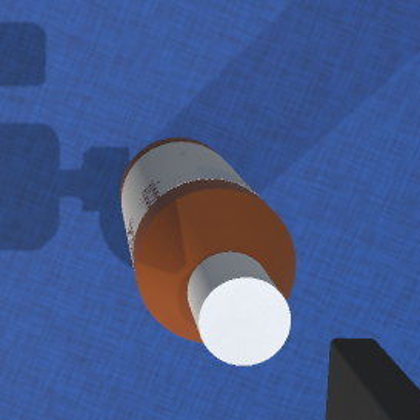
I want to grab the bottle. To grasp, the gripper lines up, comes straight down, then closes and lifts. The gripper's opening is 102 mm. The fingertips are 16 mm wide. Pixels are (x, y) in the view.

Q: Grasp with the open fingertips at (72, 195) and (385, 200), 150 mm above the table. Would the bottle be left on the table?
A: Yes.
